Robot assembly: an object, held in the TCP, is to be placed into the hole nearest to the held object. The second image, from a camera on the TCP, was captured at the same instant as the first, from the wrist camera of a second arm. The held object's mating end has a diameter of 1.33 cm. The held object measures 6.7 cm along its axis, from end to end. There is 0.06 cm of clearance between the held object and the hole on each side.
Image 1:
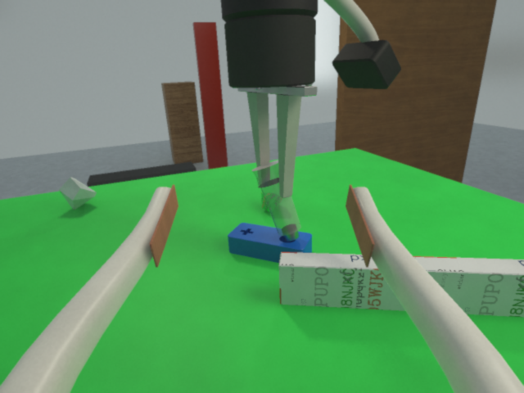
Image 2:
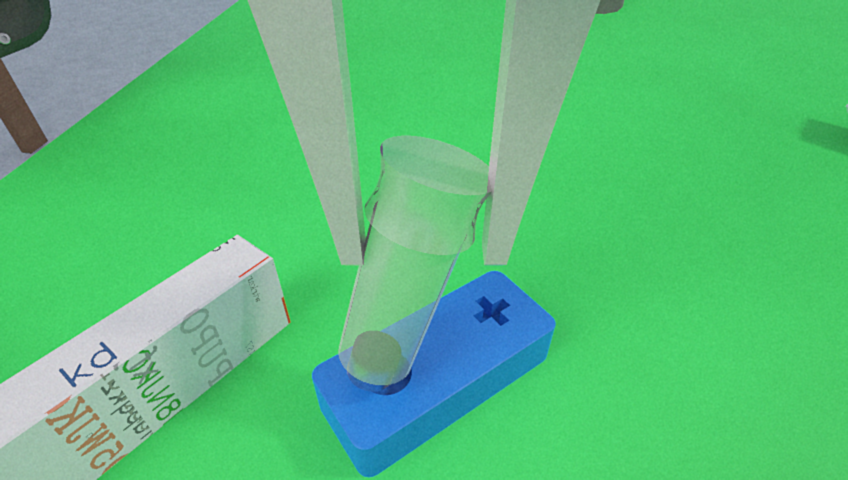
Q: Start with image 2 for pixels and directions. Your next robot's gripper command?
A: Tilt the object's back end 18 degrees left and 8 degrees towards the camera, pivoting on its bottom. Move the object 0.49 cm right and 0.10 cm away from the camera. Then slide it straight in.
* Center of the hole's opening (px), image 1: [287, 238]
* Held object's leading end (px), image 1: [292, 238]
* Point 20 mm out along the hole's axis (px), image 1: [287, 218]
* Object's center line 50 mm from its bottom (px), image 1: [273, 184]
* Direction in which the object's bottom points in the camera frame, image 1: [0.33, 0.92, 0.20]
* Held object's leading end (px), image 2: [369, 373]
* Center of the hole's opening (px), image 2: [386, 372]
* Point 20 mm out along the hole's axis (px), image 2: [383, 329]
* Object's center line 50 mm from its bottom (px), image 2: [418, 227]
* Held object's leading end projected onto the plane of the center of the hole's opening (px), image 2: [370, 378]
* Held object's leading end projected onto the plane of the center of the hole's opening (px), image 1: [292, 240]
